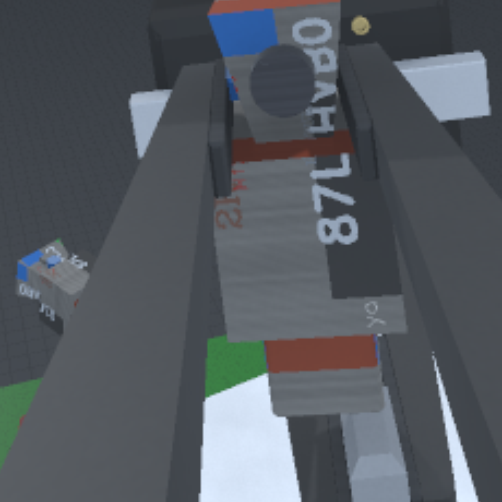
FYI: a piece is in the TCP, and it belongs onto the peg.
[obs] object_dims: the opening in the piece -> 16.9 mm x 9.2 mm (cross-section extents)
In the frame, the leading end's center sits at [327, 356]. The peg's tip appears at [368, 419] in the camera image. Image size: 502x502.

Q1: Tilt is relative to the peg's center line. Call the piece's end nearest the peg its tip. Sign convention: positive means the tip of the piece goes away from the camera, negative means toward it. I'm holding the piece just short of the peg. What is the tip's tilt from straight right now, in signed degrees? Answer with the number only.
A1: -3
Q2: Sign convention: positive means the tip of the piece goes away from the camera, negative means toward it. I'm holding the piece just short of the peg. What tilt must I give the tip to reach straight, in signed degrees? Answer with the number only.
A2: 3
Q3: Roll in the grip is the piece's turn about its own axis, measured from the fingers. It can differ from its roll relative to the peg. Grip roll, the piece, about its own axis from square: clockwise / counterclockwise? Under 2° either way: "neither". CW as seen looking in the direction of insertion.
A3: clockwise
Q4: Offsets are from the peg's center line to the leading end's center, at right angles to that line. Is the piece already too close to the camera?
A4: No
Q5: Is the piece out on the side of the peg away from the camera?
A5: Yes
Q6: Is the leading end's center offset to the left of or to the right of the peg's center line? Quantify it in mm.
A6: 5 mm left
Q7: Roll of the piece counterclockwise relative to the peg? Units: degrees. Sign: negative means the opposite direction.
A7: -5
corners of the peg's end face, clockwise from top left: [347, 388], [377, 385], [391, 453], [359, 456]
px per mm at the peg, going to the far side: 5.5
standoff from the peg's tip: 8 mm
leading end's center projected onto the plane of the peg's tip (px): [334, 409]
